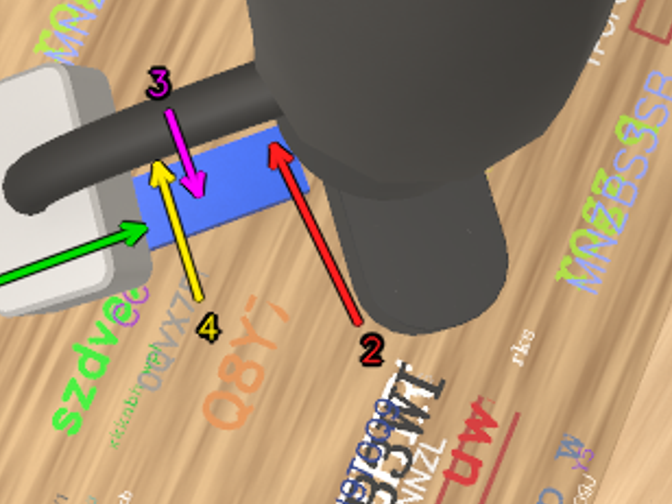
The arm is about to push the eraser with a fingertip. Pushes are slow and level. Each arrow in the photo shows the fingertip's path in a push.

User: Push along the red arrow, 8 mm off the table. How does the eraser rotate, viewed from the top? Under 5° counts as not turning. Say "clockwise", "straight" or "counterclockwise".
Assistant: counterclockwise
